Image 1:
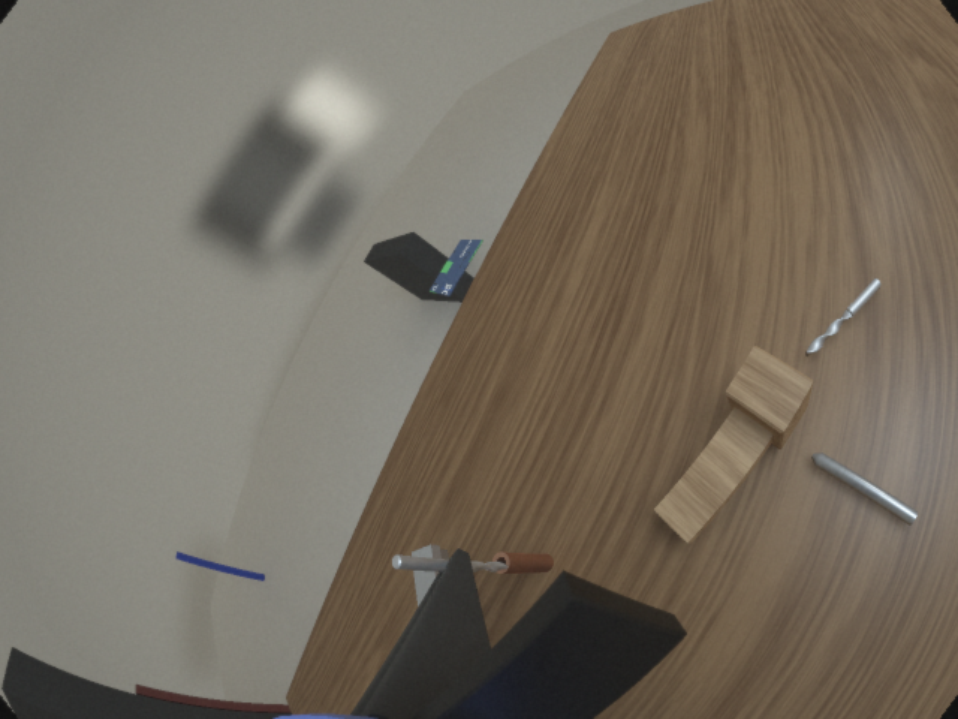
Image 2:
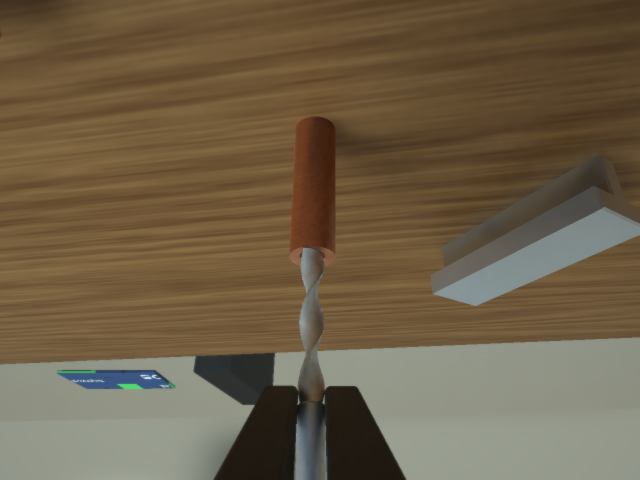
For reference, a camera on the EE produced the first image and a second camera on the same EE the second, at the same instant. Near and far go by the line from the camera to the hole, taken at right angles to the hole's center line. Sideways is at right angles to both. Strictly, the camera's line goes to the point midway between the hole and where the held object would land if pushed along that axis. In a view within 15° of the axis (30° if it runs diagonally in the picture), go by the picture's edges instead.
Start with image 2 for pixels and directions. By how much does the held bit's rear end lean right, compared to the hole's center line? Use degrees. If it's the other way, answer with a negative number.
1
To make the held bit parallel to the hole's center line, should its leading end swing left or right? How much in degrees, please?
right, 1 degree
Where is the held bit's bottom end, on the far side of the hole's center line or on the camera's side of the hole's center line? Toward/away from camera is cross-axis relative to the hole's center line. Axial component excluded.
camera's side
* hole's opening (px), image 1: (500, 562)
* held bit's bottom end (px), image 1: (503, 567)
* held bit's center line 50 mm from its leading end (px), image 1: (419, 563)
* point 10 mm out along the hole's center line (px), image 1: (486, 562)
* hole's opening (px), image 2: (312, 257)
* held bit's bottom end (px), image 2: (312, 252)
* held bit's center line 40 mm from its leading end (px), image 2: (310, 437)
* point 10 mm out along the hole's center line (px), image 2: (311, 296)
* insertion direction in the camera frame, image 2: [0.01, -0.87, 0.50]
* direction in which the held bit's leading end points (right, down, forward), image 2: [0.00, -0.87, 0.50]
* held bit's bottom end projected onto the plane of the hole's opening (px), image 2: (312, 251)
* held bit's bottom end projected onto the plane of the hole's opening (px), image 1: (503, 567)
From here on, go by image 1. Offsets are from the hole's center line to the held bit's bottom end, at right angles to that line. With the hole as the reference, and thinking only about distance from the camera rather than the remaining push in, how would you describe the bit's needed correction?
Further from the camera
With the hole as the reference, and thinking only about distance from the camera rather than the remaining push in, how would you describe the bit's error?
Closer to the camera than the target
